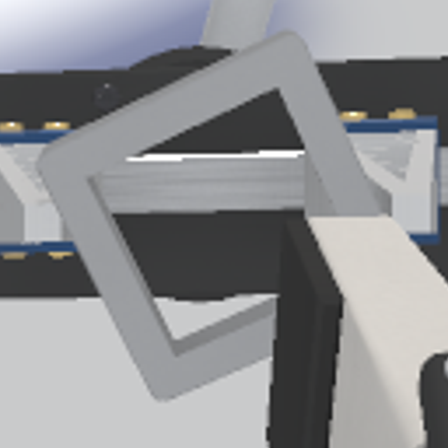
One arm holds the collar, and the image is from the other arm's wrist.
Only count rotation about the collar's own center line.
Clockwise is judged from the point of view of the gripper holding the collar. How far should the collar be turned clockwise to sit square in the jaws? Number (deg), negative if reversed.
-24.0

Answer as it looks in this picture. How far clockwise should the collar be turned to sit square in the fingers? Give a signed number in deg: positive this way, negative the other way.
24.0

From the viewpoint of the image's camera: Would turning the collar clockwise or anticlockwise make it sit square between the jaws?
clockwise
